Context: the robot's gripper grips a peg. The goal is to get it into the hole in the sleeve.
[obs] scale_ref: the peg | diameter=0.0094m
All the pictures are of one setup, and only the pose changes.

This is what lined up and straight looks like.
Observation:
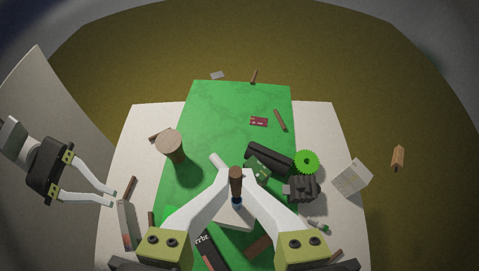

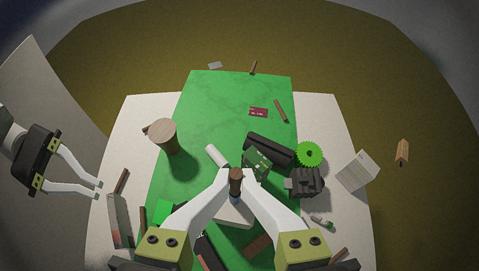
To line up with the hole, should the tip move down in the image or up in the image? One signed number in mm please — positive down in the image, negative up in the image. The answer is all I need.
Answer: 0.2
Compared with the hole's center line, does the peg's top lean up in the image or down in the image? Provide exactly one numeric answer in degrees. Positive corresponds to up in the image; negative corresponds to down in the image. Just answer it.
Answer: -2
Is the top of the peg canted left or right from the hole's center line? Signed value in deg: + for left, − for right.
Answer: -2
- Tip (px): [234, 191]
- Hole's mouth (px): [234, 192]
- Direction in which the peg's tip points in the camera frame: [-0.04, 0.52, 0.86]

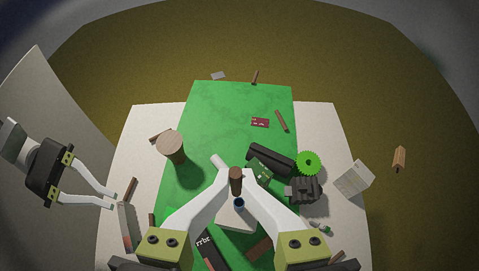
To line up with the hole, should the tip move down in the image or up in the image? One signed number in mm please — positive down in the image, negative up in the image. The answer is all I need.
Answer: 3.9
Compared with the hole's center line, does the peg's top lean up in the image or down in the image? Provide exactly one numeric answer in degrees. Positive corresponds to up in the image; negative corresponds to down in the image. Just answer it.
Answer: -1
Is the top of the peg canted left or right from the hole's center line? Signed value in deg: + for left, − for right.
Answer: 0
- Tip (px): [236, 192]
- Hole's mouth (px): [239, 202]
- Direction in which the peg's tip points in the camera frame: [0.00, 0.54, 0.84]

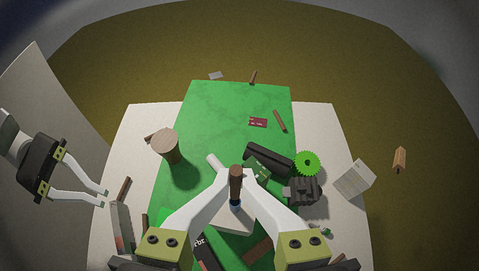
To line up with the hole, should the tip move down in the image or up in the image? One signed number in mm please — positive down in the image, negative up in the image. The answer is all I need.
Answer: 1.8
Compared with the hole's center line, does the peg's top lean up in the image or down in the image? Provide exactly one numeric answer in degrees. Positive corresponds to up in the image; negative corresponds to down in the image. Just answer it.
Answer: 2
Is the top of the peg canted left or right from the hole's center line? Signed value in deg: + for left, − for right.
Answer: -1
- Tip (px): [234, 195]
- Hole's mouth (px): [234, 201]
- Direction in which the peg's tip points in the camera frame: [-0.03, 0.61, 0.79]

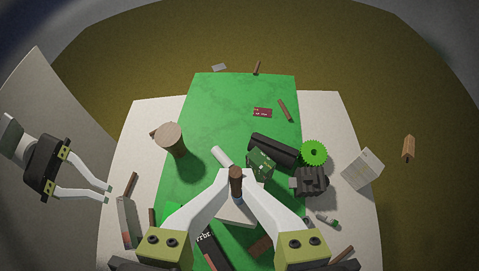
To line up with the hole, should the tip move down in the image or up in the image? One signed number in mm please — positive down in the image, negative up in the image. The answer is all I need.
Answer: -2.0
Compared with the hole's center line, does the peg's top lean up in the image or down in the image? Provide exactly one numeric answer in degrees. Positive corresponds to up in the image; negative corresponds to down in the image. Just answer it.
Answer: 1
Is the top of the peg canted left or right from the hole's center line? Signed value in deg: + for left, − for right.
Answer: -3
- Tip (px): [236, 193]
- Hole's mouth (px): [237, 193]
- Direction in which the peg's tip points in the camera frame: [0.00, 0.56, 0.83]
